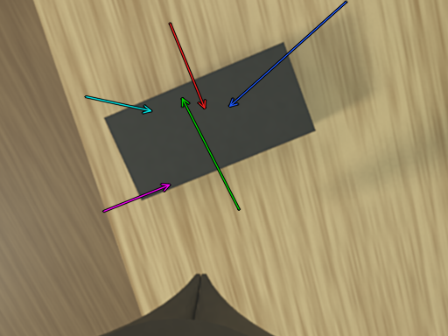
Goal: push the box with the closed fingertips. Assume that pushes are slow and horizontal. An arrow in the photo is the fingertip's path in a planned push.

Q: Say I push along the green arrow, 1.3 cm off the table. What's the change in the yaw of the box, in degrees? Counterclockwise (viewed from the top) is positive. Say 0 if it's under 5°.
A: -39
